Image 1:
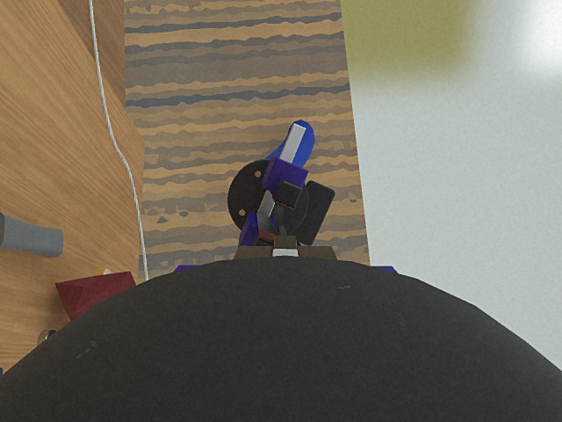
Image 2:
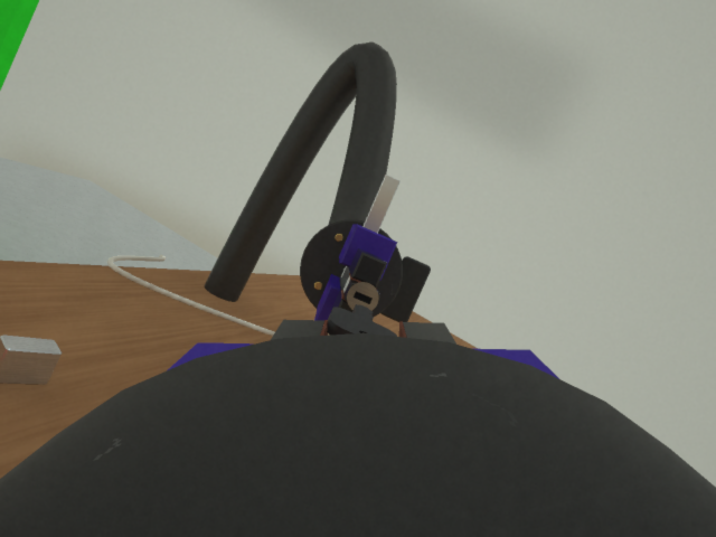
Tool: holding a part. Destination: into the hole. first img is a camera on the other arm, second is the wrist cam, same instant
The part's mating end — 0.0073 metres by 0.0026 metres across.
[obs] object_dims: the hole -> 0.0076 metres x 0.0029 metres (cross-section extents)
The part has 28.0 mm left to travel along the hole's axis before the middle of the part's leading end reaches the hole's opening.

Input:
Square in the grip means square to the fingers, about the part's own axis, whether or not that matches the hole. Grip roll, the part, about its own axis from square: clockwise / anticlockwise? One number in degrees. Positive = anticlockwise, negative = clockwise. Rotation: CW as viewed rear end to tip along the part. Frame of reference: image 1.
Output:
-23.4
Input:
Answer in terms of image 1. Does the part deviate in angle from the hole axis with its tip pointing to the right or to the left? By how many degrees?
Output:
Right, 5.0°
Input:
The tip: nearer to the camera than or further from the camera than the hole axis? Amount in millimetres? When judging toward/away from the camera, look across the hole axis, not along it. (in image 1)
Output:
Further, 1.0 mm
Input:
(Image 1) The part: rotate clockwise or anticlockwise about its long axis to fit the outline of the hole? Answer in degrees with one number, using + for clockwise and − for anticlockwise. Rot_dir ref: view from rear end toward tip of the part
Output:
-0.7
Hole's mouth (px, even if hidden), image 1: [285, 251]
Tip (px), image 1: [283, 237]
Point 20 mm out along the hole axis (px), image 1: [285, 239]
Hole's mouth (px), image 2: [362, 297]
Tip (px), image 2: [363, 309]
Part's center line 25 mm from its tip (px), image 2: [363, 328]
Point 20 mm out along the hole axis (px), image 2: [365, 305]
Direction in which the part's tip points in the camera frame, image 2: [0.02, -0.15, 0.99]
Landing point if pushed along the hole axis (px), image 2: [359, 298]
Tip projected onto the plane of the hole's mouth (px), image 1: [283, 253]
